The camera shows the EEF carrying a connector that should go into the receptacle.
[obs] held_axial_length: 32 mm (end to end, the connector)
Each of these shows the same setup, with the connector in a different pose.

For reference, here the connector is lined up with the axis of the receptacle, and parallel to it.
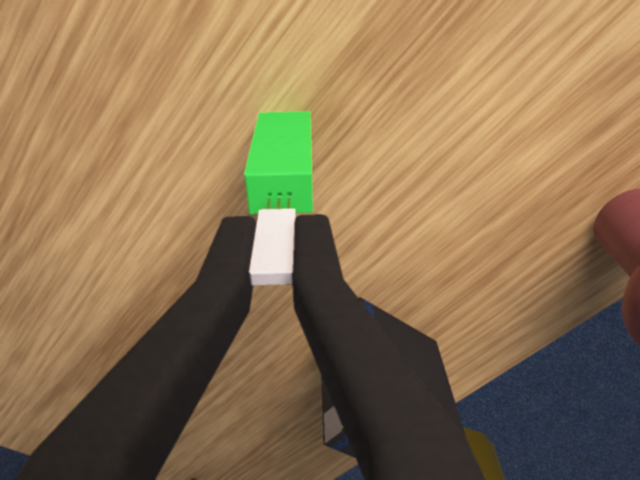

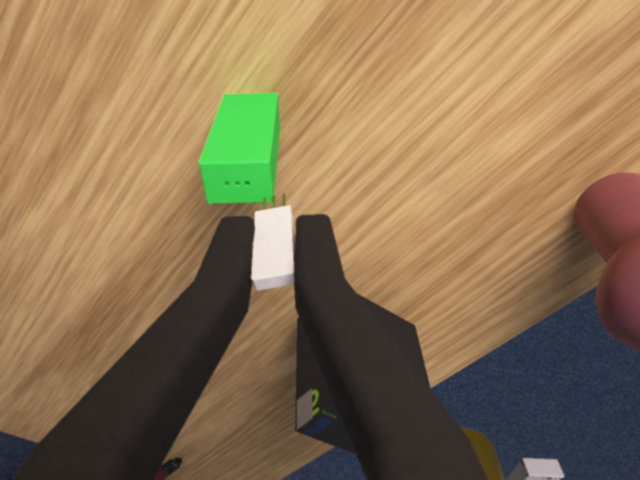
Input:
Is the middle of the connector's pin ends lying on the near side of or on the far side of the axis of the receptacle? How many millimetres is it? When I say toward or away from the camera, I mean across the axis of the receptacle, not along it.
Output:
2 mm to the far side
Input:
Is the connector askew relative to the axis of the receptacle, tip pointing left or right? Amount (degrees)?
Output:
2.9° left
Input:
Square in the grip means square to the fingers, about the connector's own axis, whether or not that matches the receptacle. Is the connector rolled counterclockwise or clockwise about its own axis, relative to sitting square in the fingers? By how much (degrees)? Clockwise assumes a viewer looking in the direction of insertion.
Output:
8.8° counterclockwise
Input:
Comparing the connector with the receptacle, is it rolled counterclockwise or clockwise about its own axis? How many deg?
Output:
8.7° counterclockwise
